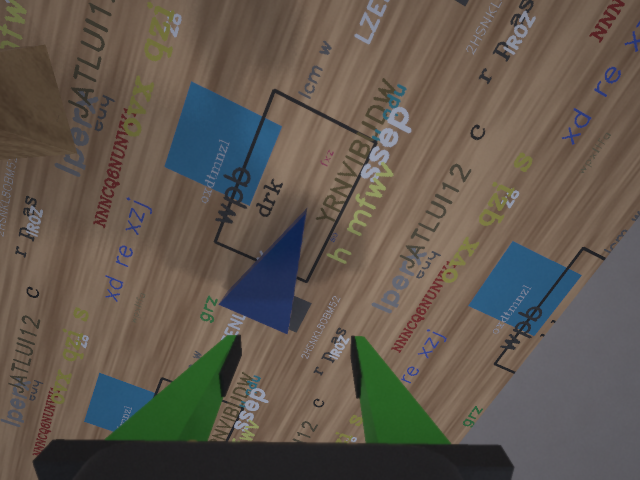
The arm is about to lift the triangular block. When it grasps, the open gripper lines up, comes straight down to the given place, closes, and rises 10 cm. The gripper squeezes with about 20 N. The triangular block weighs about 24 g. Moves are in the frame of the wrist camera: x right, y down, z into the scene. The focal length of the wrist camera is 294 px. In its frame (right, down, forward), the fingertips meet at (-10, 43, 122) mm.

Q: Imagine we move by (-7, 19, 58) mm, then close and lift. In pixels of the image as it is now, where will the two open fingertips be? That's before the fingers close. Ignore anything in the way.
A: (255, 341) and (328, 342)

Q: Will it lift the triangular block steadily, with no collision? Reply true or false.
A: false
